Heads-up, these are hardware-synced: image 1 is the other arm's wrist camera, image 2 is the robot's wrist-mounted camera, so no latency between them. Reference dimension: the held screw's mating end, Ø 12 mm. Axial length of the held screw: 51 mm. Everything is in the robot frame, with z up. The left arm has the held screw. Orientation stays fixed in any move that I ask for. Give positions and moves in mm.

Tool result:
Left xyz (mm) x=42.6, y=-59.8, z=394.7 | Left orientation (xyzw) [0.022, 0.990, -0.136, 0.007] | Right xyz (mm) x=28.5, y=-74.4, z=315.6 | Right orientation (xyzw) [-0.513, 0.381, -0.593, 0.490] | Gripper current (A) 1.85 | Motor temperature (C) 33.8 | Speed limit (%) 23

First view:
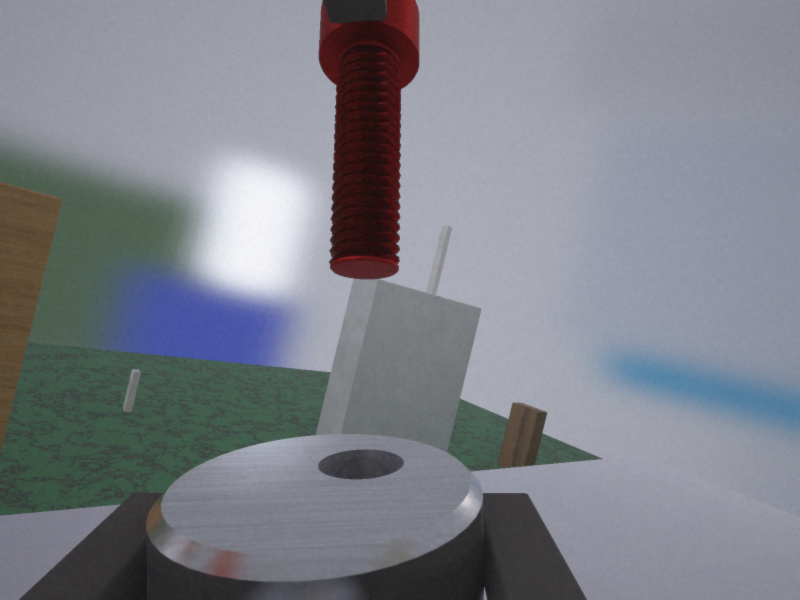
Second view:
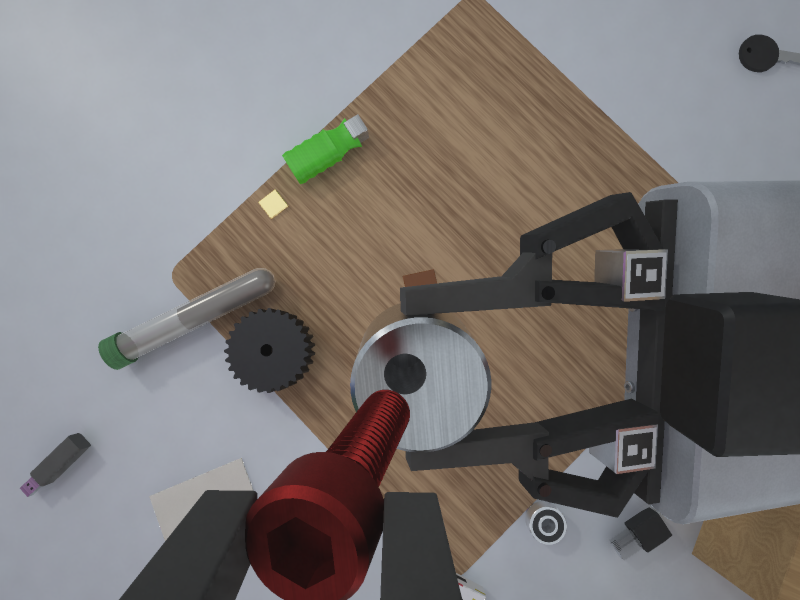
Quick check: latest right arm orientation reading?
[-0.513, 0.381, -0.593, 0.490]
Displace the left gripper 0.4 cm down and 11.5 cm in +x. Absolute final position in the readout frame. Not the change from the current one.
x=157.6, y=-59.8, z=390.7
